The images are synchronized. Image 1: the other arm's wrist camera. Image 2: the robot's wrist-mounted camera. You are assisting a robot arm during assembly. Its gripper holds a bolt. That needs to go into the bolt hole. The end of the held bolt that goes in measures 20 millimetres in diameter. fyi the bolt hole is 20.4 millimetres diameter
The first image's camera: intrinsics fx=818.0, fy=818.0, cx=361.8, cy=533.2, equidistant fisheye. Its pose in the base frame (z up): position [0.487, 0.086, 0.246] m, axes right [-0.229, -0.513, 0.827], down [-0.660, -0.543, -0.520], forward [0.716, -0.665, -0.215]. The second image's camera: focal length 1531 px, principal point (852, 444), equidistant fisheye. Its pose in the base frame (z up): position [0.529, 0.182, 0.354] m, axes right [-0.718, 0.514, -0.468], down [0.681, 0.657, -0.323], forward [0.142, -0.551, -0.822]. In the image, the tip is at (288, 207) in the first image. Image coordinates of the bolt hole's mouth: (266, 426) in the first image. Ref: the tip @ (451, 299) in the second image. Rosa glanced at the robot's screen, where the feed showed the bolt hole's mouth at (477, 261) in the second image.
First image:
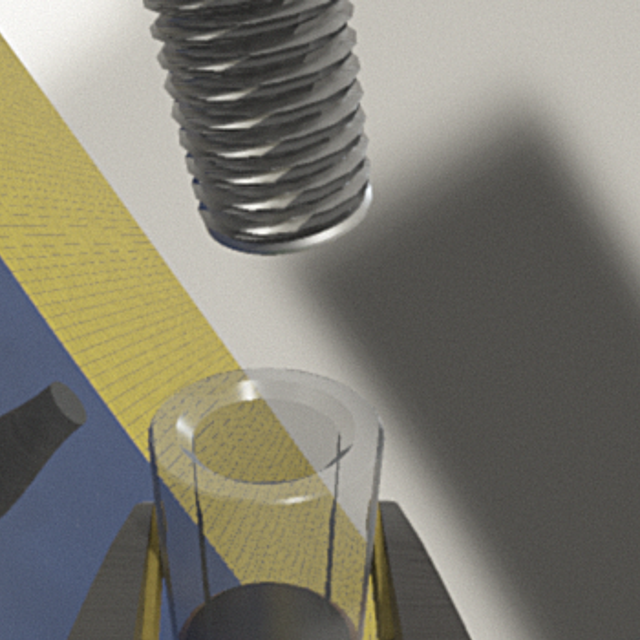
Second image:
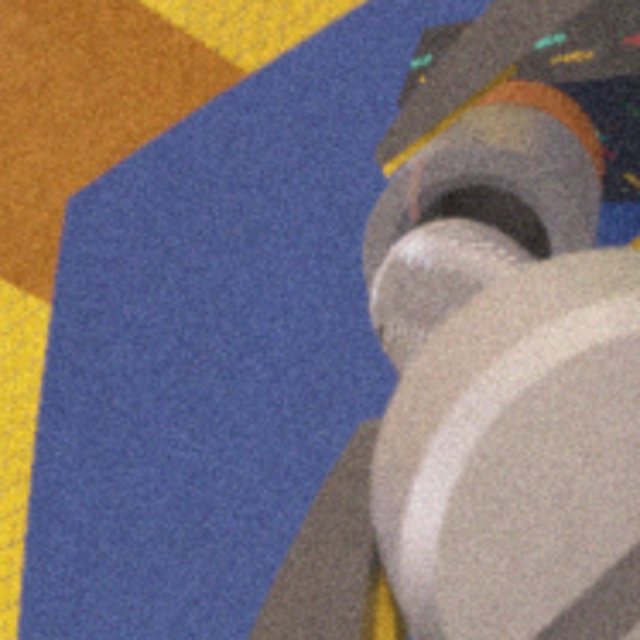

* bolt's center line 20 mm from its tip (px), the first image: (258, 50)
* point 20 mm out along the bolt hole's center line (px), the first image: (267, 291)
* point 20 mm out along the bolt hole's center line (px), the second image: (462, 297)
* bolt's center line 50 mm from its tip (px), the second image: (566, 436)
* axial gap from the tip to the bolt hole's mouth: 31.5 mm
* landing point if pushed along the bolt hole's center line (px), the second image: (476, 241)
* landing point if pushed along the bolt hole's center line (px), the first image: (282, 433)
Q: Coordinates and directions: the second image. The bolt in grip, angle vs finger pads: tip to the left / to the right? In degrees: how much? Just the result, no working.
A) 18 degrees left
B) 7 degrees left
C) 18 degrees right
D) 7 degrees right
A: A
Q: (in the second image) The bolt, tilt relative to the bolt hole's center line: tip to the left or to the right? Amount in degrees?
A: left, 18 degrees
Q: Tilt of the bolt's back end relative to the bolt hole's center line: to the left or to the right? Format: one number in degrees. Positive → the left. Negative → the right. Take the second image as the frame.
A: -18
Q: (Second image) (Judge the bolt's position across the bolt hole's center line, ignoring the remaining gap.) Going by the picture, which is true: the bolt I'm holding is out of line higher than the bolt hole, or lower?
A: higher
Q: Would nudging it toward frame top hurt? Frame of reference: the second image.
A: Yes
